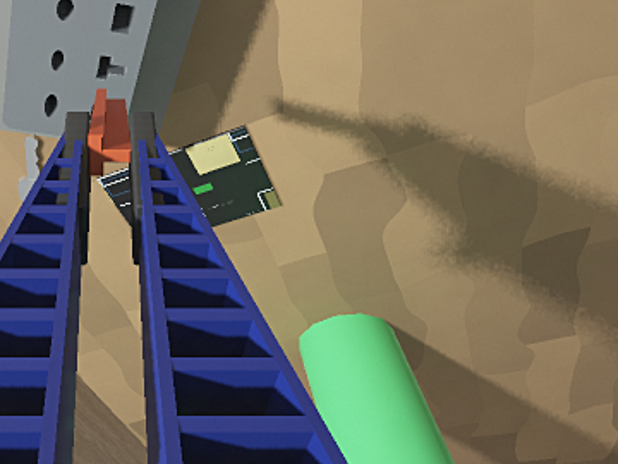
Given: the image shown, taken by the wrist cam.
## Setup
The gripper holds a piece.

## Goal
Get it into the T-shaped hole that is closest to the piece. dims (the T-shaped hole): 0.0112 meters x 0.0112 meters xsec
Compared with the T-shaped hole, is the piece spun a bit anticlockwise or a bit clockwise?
anticlockwise
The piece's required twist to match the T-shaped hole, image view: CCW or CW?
CW
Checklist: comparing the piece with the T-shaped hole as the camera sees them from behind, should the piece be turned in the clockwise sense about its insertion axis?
Yes
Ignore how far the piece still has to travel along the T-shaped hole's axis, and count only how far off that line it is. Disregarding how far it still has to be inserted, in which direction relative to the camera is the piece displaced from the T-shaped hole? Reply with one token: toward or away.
toward
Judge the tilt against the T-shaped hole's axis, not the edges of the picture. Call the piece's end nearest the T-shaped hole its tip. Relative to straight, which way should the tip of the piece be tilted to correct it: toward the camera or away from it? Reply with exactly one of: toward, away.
toward
